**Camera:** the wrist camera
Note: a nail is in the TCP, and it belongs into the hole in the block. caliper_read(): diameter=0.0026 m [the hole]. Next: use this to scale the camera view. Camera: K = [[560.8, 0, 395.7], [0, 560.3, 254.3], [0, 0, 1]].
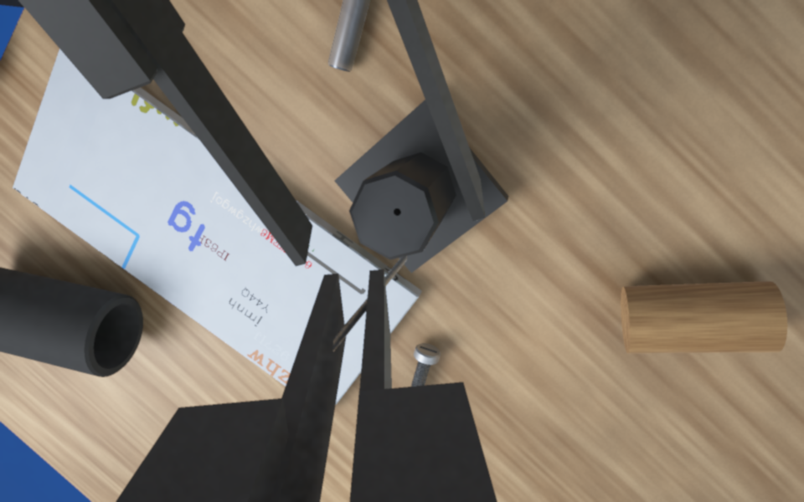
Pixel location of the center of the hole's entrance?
x=397, y=212
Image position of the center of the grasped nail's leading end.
x=406, y=256
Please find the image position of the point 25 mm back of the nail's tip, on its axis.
x=383, y=283
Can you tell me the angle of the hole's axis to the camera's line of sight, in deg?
20
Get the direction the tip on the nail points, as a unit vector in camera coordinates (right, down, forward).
[0.27, -0.31, 0.91]
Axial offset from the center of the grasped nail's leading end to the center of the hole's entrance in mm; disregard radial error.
3.2 mm
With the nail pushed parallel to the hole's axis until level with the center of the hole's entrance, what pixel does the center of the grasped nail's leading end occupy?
x=408, y=252
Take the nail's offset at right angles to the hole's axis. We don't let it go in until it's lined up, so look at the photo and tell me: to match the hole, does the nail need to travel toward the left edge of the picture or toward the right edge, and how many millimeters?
Toward the left edge, 3.8 mm
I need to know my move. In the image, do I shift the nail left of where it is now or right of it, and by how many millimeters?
Left of it, 3.8 mm
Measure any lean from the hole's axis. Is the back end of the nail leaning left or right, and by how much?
Left, 2°
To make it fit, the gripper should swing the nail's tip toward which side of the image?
Left
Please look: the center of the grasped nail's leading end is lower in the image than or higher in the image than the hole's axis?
lower
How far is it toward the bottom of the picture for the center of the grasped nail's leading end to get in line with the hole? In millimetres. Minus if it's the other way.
-13.6
